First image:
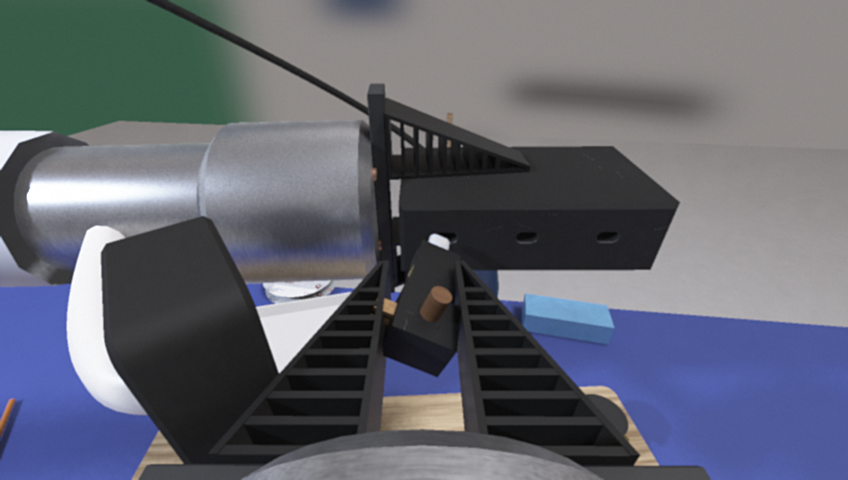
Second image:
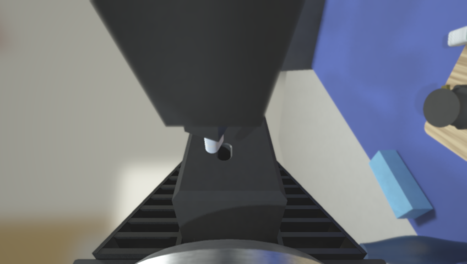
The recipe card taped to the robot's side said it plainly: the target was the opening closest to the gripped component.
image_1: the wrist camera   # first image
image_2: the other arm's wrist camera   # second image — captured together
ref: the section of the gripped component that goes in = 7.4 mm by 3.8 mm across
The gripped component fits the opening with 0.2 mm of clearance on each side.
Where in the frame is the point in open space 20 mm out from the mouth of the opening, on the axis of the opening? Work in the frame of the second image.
[223, 96]

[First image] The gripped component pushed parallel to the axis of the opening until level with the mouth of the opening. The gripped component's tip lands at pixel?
[438, 231]

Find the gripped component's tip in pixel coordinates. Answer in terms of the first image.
[439, 240]

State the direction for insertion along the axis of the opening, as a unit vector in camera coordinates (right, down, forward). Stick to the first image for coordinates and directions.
[0.01, -0.56, 0.83]

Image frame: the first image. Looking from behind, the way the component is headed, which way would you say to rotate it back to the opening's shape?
Counterclockwise.

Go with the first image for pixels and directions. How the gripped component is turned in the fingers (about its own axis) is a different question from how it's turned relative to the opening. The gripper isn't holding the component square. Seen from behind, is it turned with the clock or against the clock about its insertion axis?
It's turned with the clock.

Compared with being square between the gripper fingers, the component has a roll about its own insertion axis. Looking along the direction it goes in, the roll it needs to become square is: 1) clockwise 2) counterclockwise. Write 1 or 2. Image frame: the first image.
2

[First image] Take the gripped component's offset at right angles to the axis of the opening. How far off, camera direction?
3 mm too close to the camera.

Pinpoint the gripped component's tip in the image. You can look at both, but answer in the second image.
[214, 144]

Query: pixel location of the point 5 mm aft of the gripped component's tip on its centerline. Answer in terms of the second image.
[214, 132]

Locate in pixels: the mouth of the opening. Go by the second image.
[224, 151]

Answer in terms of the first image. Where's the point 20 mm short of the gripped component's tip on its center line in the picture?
[431, 276]

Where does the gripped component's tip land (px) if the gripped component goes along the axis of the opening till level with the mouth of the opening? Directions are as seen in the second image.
[215, 157]

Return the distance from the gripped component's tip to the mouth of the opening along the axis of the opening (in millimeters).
5

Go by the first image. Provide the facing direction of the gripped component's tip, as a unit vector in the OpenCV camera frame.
[0.17, -0.56, 0.81]

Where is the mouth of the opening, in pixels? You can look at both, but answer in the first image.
[446, 238]

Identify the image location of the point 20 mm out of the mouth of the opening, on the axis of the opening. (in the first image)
[450, 272]

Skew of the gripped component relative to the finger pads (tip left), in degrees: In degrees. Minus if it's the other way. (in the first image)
-9

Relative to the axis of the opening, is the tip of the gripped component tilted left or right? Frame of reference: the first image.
Right
